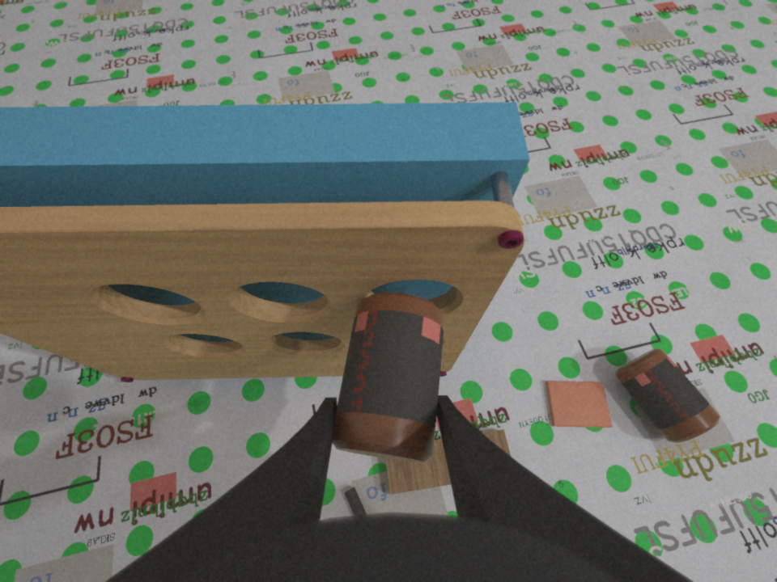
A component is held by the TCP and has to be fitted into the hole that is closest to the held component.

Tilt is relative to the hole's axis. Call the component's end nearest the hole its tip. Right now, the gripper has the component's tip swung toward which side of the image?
Right
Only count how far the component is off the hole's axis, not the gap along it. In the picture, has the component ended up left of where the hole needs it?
Yes
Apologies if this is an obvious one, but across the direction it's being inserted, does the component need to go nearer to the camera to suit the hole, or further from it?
further
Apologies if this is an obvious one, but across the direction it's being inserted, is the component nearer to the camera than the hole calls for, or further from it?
nearer
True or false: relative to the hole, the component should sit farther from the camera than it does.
True
